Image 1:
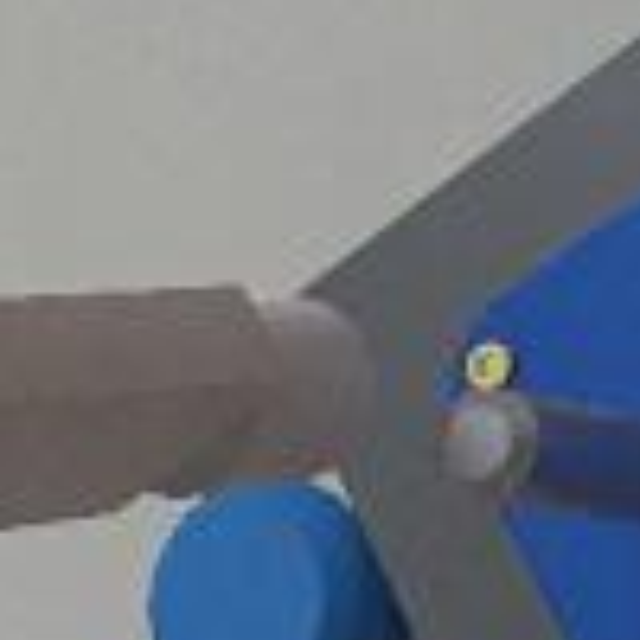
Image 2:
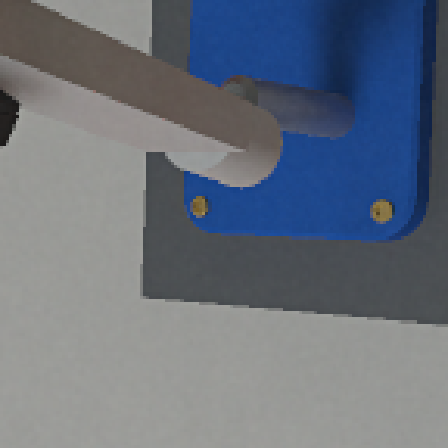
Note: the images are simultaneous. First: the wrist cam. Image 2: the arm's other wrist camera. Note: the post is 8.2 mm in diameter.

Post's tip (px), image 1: [475, 443]
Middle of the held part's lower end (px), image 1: [295, 390]
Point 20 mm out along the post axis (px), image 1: [328, 419]
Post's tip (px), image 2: [232, 98]
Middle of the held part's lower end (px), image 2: [244, 146]
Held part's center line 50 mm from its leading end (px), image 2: [61, 73]
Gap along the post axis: 6.8 mm
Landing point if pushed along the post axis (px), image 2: [268, 149]
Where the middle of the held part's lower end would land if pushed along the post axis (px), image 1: [343, 399]

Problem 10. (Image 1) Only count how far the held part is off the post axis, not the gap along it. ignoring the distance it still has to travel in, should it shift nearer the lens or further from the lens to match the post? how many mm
nearer the lens, 11.3 mm

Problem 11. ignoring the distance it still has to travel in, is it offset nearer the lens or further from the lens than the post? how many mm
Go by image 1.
further from the lens, 11.3 mm

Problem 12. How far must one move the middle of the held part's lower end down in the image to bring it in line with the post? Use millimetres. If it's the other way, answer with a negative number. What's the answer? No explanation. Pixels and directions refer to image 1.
+1.6

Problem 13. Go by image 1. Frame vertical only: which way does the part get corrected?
Toward the bottom

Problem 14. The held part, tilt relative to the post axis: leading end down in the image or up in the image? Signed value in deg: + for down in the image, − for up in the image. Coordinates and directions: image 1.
-8

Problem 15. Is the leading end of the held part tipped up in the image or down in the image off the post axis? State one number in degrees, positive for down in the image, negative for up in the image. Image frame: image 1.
-8

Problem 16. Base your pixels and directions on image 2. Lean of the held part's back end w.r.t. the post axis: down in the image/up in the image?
Up

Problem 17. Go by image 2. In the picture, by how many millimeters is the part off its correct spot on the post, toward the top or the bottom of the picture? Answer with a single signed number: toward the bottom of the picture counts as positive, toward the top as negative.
+7.5 mm

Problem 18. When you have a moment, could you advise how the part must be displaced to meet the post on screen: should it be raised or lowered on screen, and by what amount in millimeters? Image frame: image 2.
Raised, 7.5 mm
